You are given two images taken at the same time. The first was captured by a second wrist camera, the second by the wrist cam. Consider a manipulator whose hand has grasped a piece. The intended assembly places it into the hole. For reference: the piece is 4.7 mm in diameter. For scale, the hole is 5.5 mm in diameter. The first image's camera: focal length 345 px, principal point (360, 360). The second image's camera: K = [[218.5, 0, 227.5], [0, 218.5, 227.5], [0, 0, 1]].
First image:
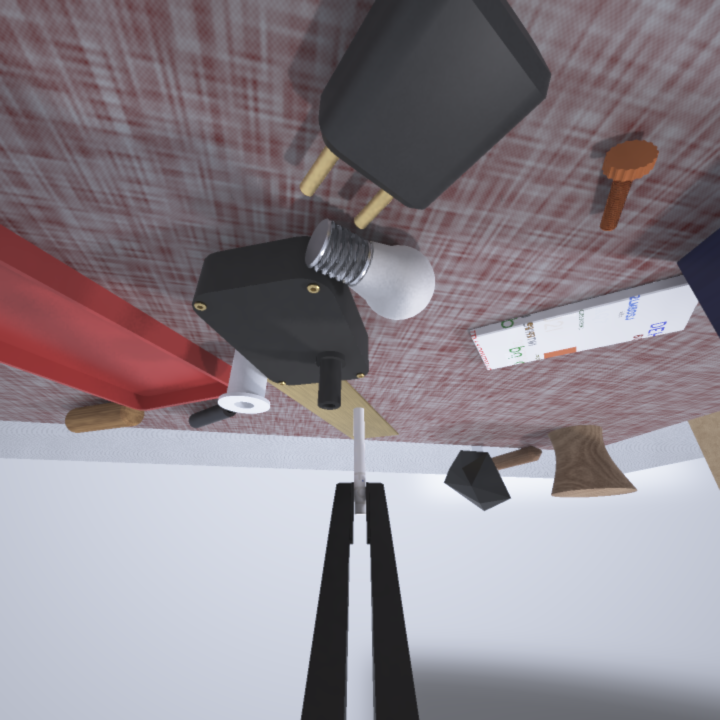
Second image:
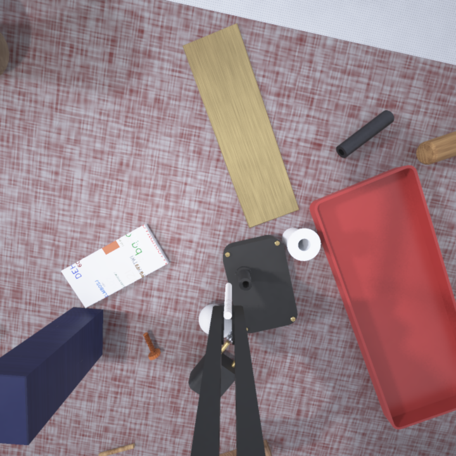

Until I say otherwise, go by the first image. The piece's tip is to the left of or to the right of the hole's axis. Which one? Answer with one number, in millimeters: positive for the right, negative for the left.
13.4
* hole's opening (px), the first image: (329, 406)
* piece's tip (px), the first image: (358, 409)
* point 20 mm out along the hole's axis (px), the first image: (327, 450)
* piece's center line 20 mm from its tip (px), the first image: (359, 454)
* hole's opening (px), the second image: (245, 284)
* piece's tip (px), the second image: (228, 285)
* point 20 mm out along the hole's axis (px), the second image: (248, 295)
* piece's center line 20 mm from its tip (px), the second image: (228, 297)
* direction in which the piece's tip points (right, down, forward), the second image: [0.02, -0.14, 0.99]
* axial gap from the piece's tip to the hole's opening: 1.6 mm
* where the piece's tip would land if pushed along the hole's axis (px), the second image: (228, 284)
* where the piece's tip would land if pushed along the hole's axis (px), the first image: (358, 405)
